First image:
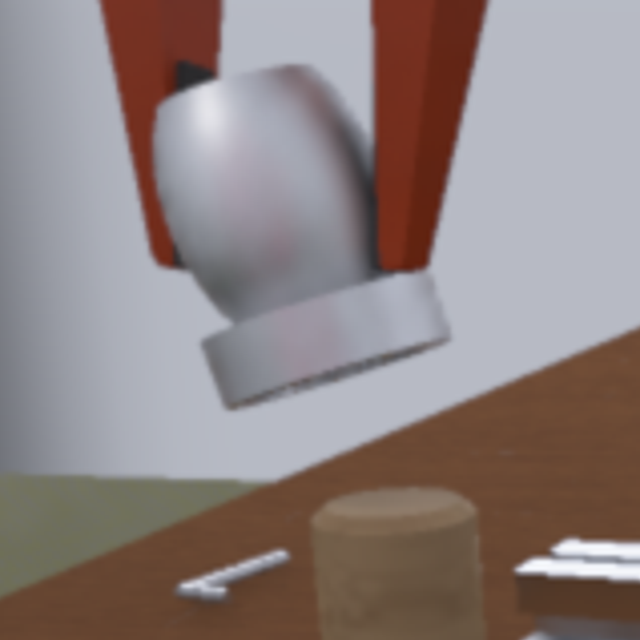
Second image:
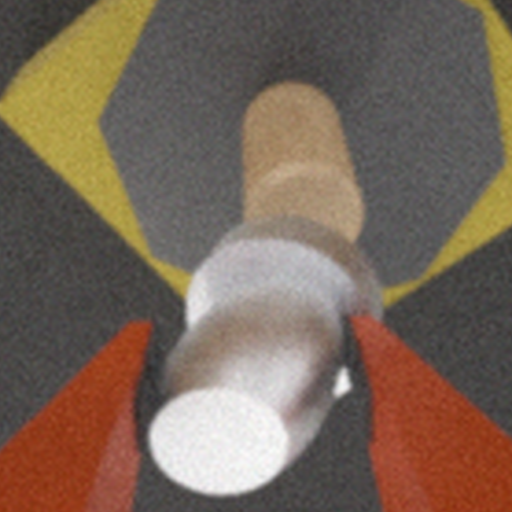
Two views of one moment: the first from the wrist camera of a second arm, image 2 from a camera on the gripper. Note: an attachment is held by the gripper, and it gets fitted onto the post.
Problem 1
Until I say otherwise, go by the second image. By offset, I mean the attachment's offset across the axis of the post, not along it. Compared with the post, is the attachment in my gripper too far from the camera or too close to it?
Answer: It's too far from the camera.
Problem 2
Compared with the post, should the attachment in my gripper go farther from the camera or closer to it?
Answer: It should go closer to the camera.
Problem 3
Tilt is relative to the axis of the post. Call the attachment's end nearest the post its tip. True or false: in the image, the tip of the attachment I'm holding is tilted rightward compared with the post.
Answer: True
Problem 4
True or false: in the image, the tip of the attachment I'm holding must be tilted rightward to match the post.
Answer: False
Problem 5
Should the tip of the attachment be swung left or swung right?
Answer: It should be swung left.
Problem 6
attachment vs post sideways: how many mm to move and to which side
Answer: 4 mm, right
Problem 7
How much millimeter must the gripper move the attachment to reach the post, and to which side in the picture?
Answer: 4 mm to the right
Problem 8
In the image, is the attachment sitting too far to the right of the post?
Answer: No
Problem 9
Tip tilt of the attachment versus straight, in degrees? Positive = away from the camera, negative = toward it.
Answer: +4°
